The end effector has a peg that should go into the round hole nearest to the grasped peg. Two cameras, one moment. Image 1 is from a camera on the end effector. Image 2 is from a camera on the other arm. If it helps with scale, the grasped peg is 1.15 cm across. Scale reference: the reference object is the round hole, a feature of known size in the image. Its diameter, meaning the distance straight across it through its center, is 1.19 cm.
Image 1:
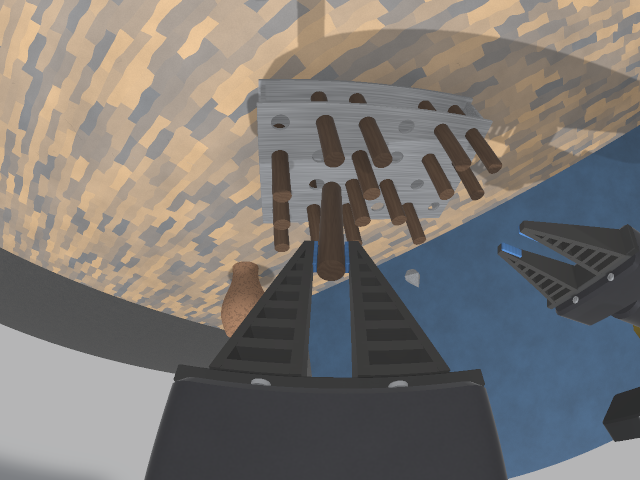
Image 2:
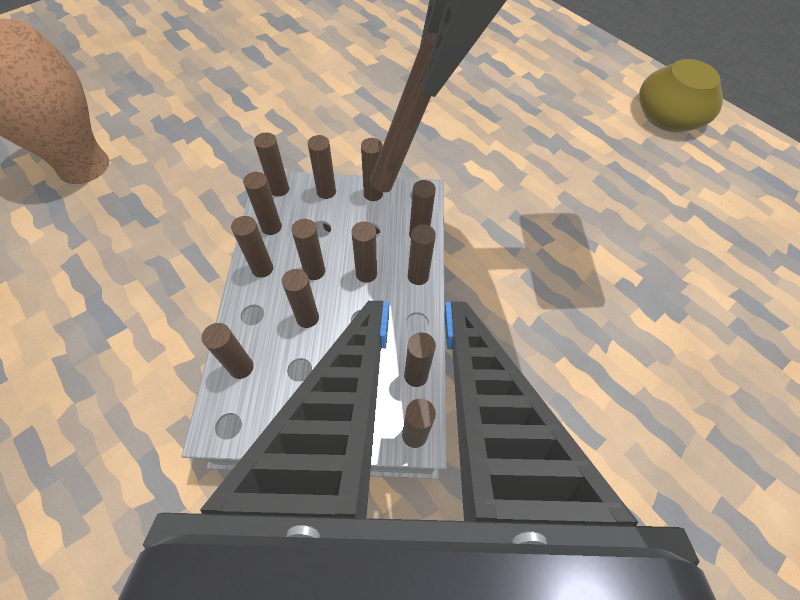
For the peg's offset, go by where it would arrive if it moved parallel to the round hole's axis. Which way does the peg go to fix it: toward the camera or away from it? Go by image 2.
Away from the camera, 1 mm.
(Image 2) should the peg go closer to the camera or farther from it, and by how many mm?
farther from the camera, 1 mm
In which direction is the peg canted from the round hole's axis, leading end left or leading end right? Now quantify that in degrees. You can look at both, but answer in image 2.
18.9 degrees left
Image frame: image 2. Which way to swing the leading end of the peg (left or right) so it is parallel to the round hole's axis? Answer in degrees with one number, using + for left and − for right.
-18.9
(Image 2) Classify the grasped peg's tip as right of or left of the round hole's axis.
Right
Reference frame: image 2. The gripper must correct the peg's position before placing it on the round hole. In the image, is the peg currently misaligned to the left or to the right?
To the right
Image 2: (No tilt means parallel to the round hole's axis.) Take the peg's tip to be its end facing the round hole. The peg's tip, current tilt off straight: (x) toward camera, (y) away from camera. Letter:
x
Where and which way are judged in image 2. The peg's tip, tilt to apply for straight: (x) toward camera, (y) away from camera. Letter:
y
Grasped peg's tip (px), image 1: (331, 190)
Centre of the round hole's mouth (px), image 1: (320, 156)
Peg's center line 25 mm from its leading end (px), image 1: (331, 212)
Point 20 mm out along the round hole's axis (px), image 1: (324, 175)
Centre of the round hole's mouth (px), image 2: (370, 231)
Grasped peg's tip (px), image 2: (380, 184)
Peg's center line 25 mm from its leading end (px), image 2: (398, 141)
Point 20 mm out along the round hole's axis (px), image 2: (368, 208)
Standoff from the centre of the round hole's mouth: 40 mm
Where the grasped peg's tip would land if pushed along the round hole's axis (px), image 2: (381, 233)
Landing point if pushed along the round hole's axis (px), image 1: (322, 148)
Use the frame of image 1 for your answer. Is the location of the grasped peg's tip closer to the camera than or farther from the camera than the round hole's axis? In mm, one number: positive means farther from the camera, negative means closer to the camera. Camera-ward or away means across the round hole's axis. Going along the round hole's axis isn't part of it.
-6
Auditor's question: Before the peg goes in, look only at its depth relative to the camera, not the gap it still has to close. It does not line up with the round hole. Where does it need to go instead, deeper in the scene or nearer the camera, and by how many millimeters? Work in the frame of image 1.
Deeper in the scene, 6 mm
